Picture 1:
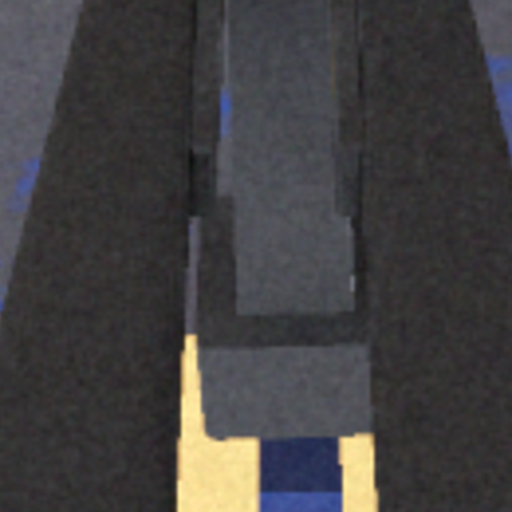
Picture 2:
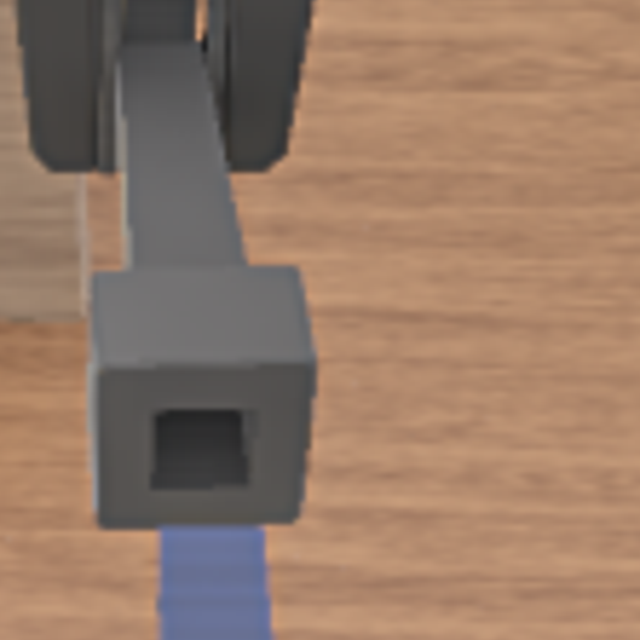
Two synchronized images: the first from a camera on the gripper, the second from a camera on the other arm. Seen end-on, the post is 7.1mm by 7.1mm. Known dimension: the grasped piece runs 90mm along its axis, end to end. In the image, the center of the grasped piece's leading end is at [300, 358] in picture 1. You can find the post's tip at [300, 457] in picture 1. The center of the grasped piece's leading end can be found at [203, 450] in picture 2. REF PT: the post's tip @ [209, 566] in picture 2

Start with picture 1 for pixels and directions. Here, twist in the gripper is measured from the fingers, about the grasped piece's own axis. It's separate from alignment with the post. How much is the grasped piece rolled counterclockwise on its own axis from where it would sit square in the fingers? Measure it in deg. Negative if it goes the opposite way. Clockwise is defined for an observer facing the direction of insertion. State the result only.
0
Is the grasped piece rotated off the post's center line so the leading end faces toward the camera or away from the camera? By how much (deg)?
1 degree away
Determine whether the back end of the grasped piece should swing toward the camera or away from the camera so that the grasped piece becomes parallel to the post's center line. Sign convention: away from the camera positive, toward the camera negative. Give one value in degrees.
1
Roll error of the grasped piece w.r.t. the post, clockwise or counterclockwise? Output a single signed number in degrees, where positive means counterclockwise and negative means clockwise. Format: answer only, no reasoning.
0
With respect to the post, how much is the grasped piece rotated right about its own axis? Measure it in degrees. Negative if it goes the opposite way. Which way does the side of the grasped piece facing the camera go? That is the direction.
0
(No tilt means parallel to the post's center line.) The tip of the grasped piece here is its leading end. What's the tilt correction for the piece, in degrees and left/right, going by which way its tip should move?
3° left
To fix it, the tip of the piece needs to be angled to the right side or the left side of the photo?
It needs to be angled to the left side.
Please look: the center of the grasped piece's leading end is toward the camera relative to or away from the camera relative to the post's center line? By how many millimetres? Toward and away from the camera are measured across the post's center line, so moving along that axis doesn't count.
0.2 mm toward
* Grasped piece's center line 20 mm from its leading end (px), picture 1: [290, 183]
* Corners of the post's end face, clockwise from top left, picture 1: [258, 422], [340, 422], [342, 492], [258, 492]
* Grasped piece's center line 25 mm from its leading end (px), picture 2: [178, 242]
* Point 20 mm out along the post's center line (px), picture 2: [199, 384]
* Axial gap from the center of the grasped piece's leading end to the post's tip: 12.2 mm
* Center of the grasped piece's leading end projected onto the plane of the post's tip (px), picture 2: [209, 564]
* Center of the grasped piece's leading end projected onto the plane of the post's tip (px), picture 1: [300, 458]
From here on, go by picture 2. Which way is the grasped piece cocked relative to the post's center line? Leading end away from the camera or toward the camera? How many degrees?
1 degree away
